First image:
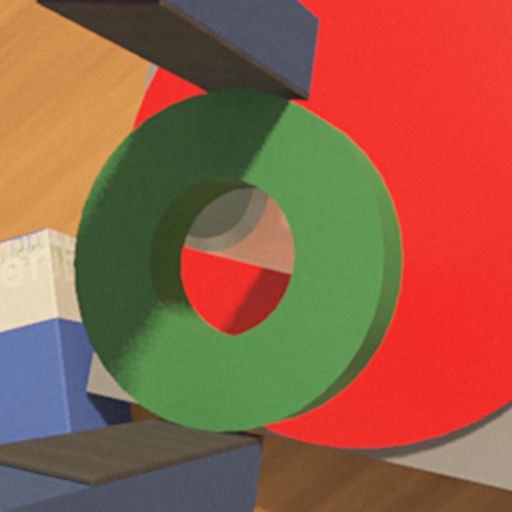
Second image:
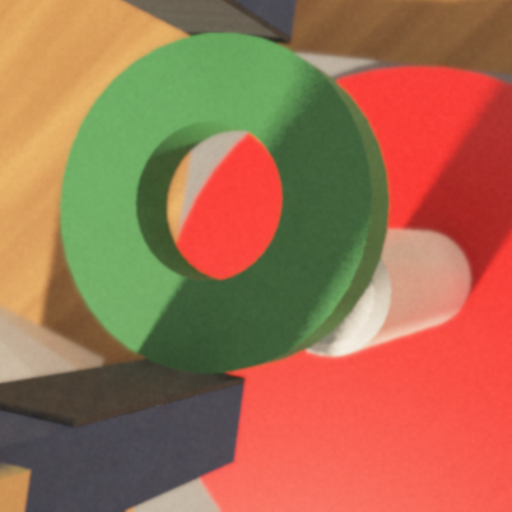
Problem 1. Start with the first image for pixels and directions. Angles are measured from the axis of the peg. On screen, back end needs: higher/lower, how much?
Higher, 2°
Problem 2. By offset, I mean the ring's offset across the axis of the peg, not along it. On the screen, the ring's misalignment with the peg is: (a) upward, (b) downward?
(b) downward
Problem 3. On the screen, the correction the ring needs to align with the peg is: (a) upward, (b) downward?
(a) upward
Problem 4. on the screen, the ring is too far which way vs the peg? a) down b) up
a
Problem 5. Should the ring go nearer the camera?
No
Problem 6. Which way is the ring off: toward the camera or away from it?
Toward the camera, 13.4 mm.
